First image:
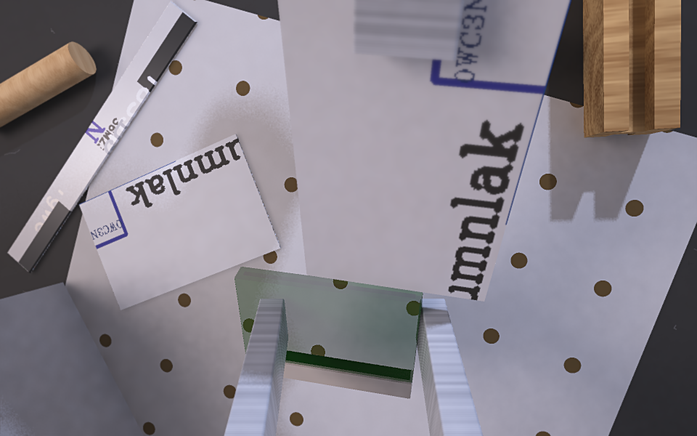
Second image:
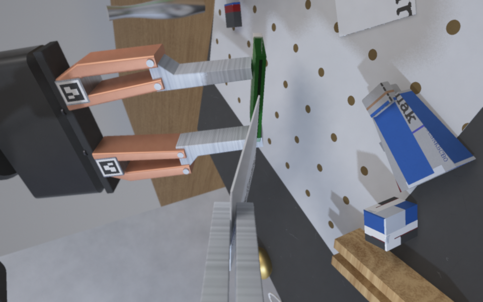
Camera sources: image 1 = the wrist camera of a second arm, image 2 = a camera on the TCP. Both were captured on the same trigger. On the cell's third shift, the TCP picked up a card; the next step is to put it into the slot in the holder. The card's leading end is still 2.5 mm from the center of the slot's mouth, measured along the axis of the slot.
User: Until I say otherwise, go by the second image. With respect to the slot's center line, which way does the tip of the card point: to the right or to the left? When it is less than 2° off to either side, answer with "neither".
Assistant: right
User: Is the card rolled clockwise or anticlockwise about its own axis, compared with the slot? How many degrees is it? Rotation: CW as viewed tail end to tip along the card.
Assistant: 0°
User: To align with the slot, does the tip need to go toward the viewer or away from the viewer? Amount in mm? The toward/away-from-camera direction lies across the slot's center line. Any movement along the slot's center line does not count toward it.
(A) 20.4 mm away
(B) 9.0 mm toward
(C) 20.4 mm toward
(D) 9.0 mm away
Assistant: C
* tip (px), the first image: [393, 287]
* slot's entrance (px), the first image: [327, 284]
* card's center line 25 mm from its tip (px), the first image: [398, 227]
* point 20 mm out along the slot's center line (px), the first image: [326, 231]
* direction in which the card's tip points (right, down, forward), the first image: [0.01, 0.73, 0.68]
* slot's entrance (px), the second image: [258, 102]
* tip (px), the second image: [256, 132]
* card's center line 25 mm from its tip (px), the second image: [250, 155]
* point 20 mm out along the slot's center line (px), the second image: [260, 118]
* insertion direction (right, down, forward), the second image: [-0.01, -0.58, 0.81]
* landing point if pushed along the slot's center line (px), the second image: [256, 130]
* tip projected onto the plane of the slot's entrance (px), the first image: [392, 293]
